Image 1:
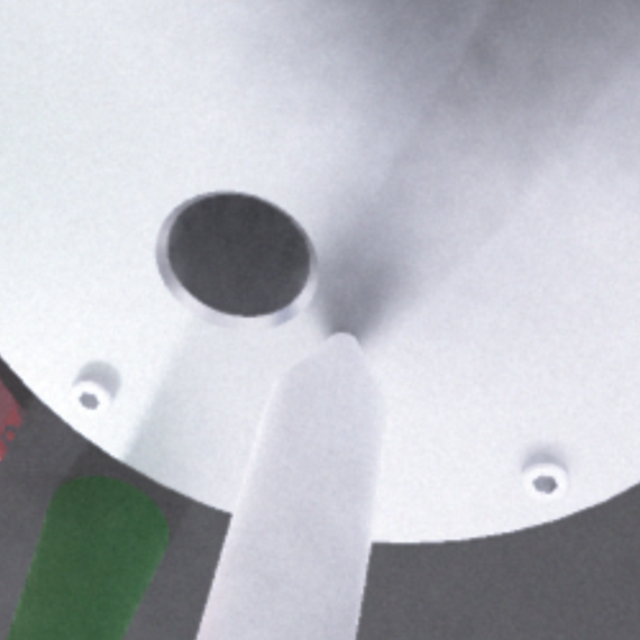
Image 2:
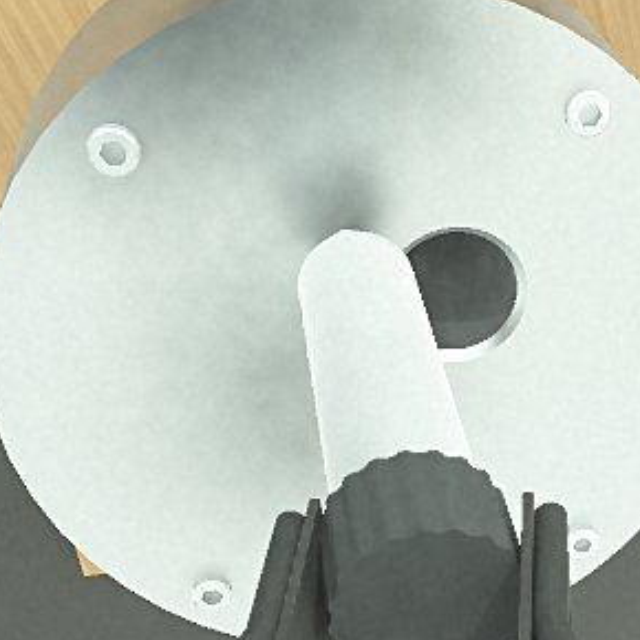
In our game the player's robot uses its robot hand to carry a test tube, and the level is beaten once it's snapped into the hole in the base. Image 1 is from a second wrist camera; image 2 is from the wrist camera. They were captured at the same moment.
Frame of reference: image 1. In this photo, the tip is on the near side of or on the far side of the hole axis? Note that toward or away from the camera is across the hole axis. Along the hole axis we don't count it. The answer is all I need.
Far side
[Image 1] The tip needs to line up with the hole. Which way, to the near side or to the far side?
Near side
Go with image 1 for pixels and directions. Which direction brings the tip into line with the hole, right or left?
Left
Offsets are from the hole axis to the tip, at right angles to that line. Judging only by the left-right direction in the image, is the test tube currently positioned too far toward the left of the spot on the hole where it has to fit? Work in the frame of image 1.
No
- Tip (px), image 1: (343, 344)
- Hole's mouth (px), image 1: (235, 262)
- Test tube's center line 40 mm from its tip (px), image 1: (293, 566)
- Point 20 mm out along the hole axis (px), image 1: (202, 355)
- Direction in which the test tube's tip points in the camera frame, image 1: [0.22, -0.44, 0.87]
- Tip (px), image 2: (346, 242)
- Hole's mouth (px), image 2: (455, 296)
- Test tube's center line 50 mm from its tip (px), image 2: (389, 424)
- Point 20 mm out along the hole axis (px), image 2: (478, 360)
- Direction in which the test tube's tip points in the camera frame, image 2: [-0.22, -0.61, 0.76]
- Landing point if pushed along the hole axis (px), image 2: (346, 242)
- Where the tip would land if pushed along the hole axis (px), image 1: (344, 344)
